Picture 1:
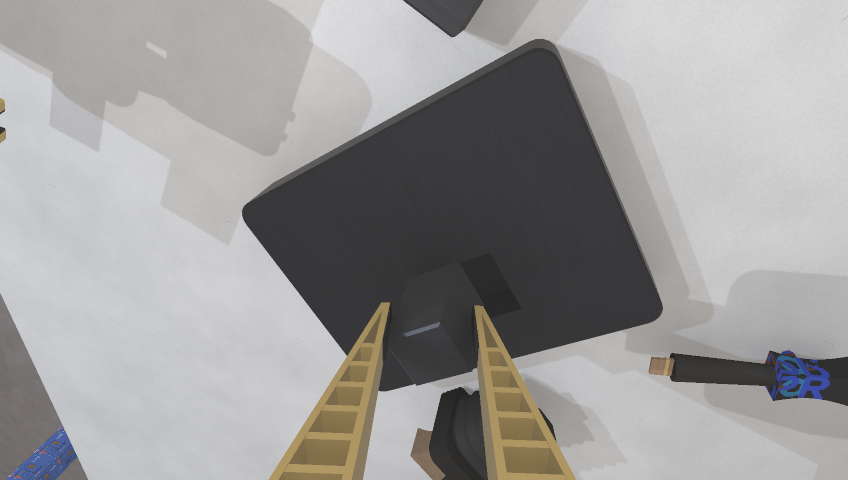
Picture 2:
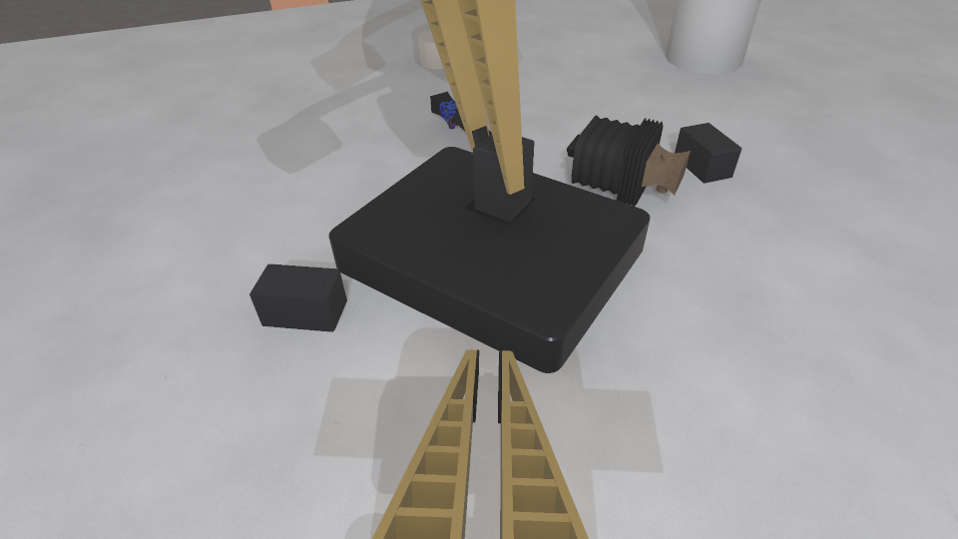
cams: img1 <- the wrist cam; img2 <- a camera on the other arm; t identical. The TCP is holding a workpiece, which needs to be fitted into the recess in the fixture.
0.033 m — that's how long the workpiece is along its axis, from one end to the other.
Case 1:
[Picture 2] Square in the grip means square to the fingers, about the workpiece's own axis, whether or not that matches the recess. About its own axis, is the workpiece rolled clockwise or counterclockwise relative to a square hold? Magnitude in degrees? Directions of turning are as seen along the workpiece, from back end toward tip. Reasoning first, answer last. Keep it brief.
Across its tip, its midline runs from (487,200) to (519,212)
Square in the fingers, that would run from (494,196) to (511,216)
So it's rolled about 31° counterclockwise
Answer: counterclockwise, 31 degrees
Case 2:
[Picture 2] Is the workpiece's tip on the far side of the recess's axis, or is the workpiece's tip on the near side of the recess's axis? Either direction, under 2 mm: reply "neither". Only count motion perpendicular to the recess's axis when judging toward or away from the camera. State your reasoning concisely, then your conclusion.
Picture 2: tip at (503,206), recess at (500,203)
Picture 1: tip at (447,290), recess at (473,292)
Let g be the gap along the axis, d the offset away from picture 2's camera, and s the offset to the right in picture 2
s ≈ 1.5 mm
In picture 2 it looks -1.2 mm out along the axis: 0.82 g + 0.58 d = -1.2
In picture 1 it looks -8.9 mm across the axis (right is positive): 0.93 d - 0.36 s = -8.9
Solving: g = 4.9 mm, d = -9.0 mm
Answer: near side
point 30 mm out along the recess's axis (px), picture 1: (460,351)
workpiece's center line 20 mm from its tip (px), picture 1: (435,328)
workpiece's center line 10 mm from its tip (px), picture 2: (503,188)
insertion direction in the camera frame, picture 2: [0.01, 0.74, 0.67]
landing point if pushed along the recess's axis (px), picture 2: (503,214)
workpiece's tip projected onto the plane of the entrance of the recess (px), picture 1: (449,282)
